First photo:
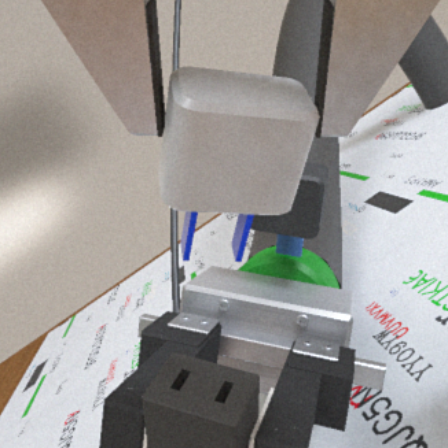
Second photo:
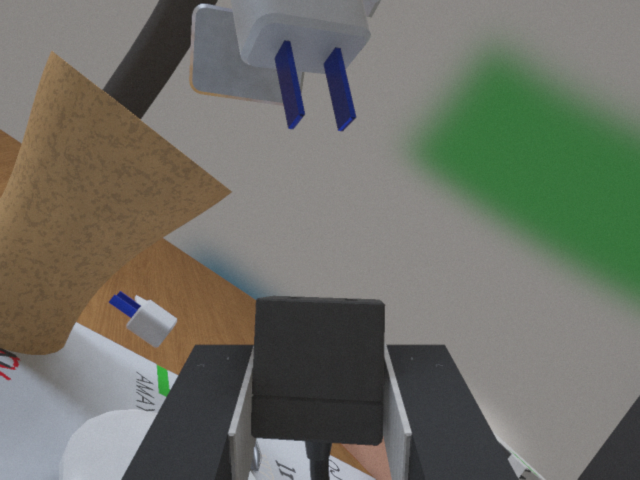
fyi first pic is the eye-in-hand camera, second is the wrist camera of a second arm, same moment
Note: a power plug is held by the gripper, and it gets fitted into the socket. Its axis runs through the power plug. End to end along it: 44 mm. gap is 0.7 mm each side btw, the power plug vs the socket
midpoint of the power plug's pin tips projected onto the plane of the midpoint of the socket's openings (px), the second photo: [317, 299]
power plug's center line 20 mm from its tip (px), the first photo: [224, 186]

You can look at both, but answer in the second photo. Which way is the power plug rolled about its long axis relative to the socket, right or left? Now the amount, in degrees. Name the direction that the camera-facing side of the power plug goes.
31.3° right

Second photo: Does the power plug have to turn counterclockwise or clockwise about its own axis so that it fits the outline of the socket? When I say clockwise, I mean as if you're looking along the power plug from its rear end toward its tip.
clockwise

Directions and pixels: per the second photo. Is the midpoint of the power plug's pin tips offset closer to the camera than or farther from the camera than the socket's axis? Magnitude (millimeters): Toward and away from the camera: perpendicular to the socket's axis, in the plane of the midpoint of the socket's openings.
5.2 mm closer

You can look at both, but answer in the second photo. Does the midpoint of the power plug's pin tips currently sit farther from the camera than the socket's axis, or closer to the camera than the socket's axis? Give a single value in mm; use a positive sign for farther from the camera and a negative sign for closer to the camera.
-5.2
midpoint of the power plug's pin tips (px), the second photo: [322, 124]
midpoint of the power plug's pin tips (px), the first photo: [210, 253]

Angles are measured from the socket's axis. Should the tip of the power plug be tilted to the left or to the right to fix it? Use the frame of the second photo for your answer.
The tip should be tilted to the left.

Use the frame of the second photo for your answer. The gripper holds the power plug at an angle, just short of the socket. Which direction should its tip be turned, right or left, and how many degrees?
Left, 12.8 degrees
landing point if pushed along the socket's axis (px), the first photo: [212, 373]

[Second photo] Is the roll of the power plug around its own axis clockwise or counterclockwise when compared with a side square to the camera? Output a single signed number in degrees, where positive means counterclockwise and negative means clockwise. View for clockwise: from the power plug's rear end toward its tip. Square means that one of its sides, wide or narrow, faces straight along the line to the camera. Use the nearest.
31.6
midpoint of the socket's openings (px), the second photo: [322, 298]

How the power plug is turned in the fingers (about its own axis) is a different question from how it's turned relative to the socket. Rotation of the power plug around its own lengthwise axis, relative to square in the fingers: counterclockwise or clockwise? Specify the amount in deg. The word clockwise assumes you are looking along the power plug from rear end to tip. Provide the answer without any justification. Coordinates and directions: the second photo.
10.3° counterclockwise
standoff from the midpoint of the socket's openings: 38.5 mm

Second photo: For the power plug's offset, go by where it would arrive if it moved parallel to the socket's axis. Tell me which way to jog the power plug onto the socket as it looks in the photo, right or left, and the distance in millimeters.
Right, 1.3 millimeters
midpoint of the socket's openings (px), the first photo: [202, 385]
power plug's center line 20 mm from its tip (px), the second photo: [306, 45]

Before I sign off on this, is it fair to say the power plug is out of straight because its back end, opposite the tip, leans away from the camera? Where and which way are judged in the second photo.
Yes

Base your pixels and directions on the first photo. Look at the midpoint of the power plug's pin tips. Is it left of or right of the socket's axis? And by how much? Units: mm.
2.9 mm right
